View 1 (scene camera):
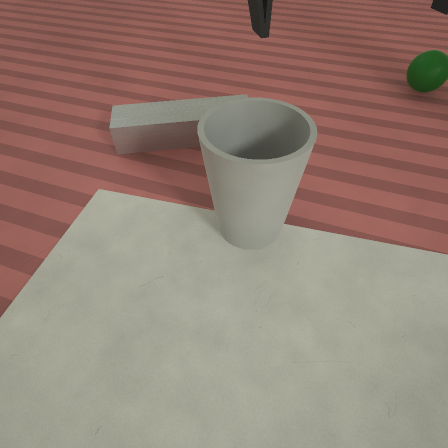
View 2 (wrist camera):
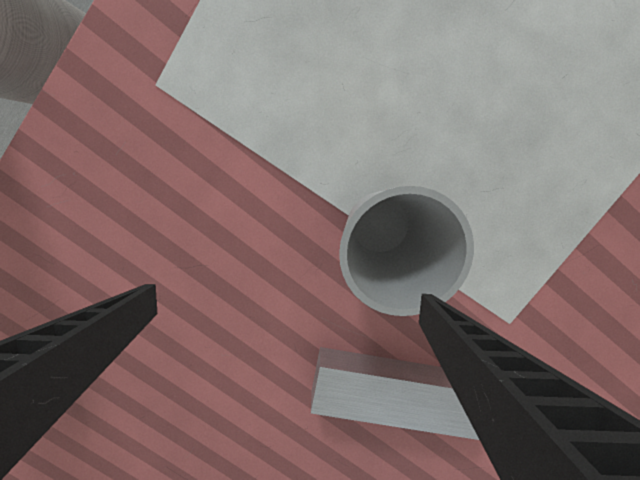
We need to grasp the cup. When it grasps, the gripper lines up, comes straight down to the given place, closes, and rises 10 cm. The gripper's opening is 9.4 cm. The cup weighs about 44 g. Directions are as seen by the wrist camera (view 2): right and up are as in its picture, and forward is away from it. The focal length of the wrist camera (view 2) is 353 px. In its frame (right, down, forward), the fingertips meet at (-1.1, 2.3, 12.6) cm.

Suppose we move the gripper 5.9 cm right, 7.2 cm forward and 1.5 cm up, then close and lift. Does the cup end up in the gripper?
Yes
